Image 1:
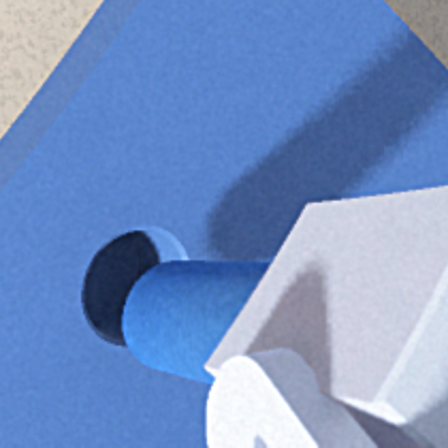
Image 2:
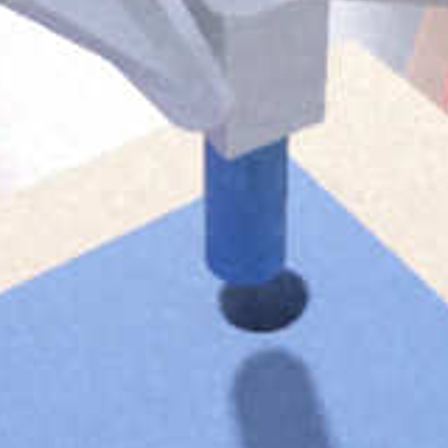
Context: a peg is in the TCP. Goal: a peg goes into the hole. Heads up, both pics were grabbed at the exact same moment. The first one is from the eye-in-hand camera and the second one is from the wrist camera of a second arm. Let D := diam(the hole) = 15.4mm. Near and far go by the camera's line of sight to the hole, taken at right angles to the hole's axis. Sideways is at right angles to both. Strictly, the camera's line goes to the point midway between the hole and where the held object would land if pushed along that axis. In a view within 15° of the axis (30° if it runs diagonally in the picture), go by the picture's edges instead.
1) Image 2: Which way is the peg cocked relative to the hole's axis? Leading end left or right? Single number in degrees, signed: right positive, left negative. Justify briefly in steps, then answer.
Leading end at (245, 263)
50 mm back along its center line: (246, 27)
If it were straight, that would be at (214, 25)
The difference has a component of 31.8 px right
At about 6.53 px/mm, that's 31.8 / 6.53 = 4.9 mm
Its back end leans asin(4.9 / 50) = 6° that way, so its leading end points left
So: -6
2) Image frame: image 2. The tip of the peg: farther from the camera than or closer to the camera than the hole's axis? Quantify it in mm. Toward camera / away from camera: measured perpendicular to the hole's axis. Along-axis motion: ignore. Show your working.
Image 2: leading end at (245, 263), hole at (264, 298)
Image 1: leading end at (166, 314), hole at (137, 286)
Let g be the gap along the axis, d the offset away from image 2's camera, and s the offset to the right in image 2
s ≈ -2.4 mm
In image 2 it looks 6.4 mm out along the axis: 0.71 g + 0.7 d = 6.4
In image 1 it looks 5.1 mm out along the axis: 0.46 g - 0.62 d - 0.63 s = 5.1
Solving: g = 8.5 mm, d = 0.5 mm
So: 0.5 mm farther
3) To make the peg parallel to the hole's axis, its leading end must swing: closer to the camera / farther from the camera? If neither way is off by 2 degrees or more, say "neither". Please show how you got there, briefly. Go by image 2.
If it were straight, the peg would be seen about 47° from end-on
It's seen about 46° from end-on
Its back end leans 47 - 46 = 1° closer to the camera, so its leading end points farther from the camera
So: neither
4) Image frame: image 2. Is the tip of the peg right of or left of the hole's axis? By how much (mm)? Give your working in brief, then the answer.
Leading end at (245, 263), hole at (264, 298)
Gap along the axis ≈ 8.4 mm
Pushed straight in, it lands at (250, 298)
Its miss has a component of 13.7 px left
Scale that way ≈ 5.72 px/mm
Offset = 13.7 / 5.72 = 2.4 mm
So: 2.4 mm left
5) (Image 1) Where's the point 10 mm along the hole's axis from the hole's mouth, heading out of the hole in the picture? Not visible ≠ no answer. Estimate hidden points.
(170, 297)
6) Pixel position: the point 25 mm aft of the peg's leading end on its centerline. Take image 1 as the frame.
(269, 328)
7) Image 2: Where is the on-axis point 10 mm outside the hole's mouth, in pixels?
(258, 256)
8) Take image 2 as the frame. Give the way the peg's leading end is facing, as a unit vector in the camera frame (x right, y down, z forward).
[-0.02, 0.80, 0.59]
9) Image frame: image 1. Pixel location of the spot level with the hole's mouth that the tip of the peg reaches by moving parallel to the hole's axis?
(139, 303)
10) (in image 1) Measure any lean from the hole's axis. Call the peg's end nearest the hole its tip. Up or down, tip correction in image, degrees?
Up 5°
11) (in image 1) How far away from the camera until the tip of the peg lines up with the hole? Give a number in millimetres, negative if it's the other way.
-1.3
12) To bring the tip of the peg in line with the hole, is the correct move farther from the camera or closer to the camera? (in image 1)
closer
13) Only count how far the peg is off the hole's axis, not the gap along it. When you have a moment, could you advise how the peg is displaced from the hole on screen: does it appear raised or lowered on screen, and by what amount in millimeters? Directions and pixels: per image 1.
Lowered, 2.1 mm
